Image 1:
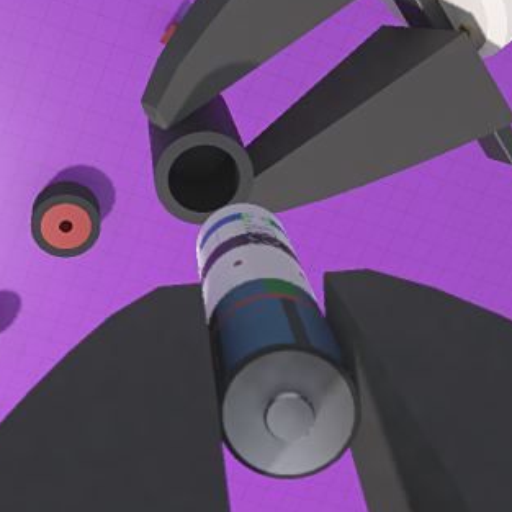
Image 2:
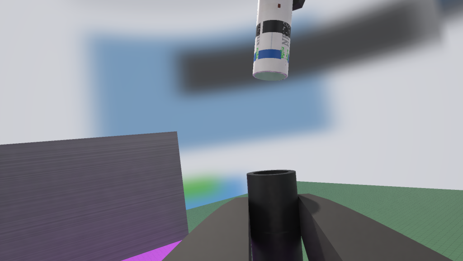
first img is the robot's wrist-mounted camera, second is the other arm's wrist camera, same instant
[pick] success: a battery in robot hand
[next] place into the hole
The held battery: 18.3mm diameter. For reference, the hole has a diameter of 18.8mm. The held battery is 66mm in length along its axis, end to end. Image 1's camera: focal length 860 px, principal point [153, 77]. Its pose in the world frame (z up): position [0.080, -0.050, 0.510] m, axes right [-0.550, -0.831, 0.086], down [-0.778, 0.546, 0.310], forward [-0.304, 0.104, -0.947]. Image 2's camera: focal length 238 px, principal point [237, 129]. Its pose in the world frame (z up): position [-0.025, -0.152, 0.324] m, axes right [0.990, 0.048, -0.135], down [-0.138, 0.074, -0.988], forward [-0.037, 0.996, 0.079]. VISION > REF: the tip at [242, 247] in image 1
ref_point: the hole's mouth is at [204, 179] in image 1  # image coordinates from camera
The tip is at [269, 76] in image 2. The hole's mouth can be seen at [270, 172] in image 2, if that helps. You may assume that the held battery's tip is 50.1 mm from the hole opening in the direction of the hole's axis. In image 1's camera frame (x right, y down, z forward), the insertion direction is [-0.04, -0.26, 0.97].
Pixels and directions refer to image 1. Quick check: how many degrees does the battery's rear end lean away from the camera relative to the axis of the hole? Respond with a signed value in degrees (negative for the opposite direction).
-8
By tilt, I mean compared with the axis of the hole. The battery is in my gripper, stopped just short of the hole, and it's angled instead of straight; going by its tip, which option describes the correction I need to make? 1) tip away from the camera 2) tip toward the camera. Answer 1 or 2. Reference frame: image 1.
2
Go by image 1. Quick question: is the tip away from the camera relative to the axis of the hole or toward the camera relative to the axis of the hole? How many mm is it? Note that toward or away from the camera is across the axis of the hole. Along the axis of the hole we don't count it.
Toward, 4.3 mm
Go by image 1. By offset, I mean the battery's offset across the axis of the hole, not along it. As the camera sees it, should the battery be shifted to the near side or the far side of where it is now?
the far side
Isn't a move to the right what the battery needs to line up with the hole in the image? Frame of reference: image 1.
No
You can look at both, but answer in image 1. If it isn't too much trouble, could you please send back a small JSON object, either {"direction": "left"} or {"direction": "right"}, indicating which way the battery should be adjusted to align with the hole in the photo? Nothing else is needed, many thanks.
{"direction": "left"}
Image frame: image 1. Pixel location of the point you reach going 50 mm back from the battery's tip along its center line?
[273, 359]
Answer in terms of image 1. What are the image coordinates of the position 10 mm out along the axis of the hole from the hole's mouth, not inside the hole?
[207, 194]
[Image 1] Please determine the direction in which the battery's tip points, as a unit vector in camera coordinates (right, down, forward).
[0.01, -0.12, 0.99]
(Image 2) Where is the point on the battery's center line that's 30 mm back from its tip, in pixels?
[273, 21]
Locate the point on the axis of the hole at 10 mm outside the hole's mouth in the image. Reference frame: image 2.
[269, 153]
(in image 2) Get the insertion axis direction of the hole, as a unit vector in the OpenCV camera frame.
[0.06, 0.99, -0.08]
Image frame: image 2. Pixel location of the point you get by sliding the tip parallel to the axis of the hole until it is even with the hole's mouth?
[277, 172]
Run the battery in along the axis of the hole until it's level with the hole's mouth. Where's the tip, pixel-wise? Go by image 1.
[215, 159]
